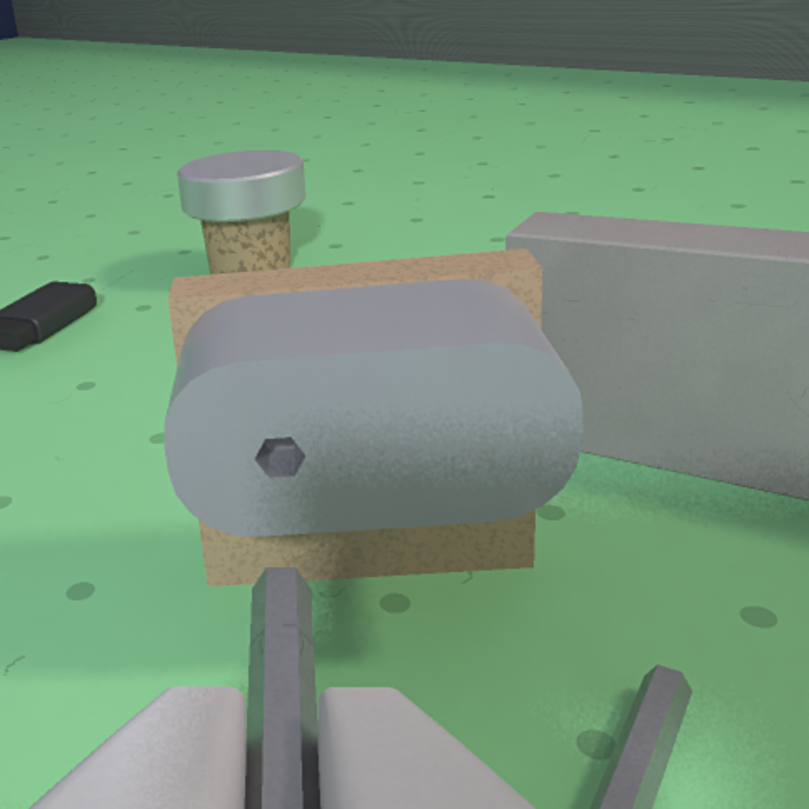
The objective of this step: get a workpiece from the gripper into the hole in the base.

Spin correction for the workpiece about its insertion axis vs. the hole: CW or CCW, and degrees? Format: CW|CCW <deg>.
CCW 4.1
